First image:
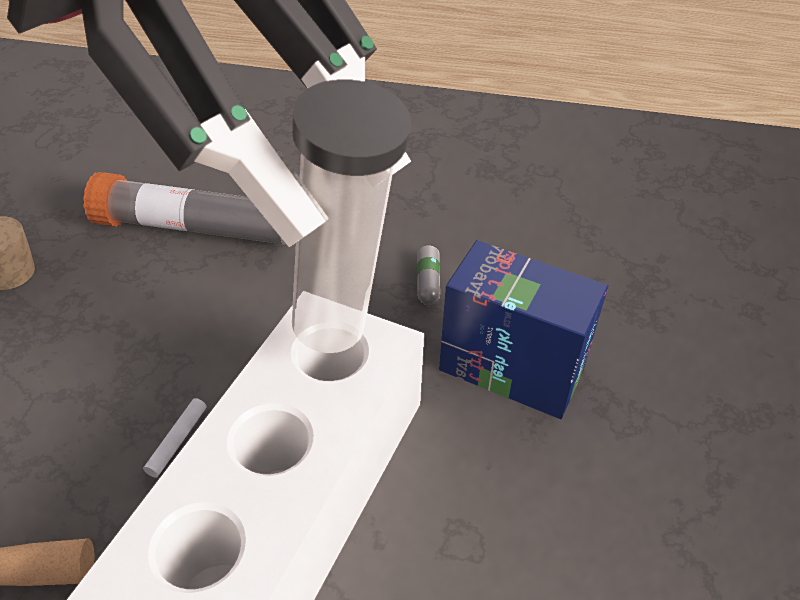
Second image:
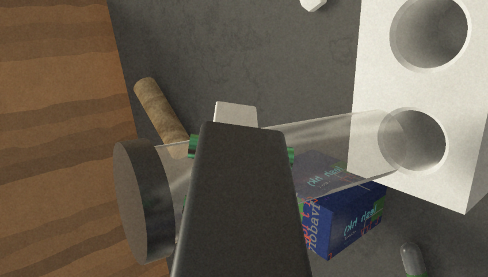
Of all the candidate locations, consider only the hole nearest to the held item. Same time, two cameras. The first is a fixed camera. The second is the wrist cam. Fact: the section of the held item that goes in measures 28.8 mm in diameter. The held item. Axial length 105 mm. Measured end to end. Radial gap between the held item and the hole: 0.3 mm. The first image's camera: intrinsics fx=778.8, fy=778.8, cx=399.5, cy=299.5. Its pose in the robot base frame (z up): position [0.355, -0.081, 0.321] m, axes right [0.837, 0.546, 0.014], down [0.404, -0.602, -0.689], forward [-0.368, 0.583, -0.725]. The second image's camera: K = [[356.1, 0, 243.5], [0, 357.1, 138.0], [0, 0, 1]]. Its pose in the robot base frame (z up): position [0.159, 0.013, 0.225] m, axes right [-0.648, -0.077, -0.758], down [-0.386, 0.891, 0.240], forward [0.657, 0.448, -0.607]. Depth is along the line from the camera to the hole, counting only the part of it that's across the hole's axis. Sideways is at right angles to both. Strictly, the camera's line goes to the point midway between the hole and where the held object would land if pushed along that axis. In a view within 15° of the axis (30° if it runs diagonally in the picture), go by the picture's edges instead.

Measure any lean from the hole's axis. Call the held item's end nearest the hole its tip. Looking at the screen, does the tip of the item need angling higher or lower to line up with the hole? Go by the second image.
Higher
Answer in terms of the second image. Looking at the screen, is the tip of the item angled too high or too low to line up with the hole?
Too low
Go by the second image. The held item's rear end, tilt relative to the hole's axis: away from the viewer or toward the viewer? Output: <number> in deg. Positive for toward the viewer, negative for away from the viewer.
-6
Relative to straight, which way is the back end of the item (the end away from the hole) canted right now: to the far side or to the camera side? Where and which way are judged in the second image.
Far side
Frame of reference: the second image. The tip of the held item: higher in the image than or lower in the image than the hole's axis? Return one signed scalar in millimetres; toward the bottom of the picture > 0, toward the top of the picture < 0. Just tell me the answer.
-6.2
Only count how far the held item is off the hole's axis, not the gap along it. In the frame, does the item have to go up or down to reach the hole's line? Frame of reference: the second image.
It has to go down in the frame.
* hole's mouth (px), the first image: x=330, y=350
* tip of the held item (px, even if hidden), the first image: x=328, y=324
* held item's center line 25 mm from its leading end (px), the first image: x=332, y=285
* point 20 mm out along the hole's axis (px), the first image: x=327, y=319
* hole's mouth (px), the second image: x=410, y=142
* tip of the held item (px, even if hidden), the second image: x=377, y=142
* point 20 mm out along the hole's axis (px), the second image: x=388, y=153
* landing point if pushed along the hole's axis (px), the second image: x=405, y=129
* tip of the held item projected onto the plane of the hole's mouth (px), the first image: x=331, y=362
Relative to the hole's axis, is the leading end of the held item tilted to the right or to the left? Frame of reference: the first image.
left
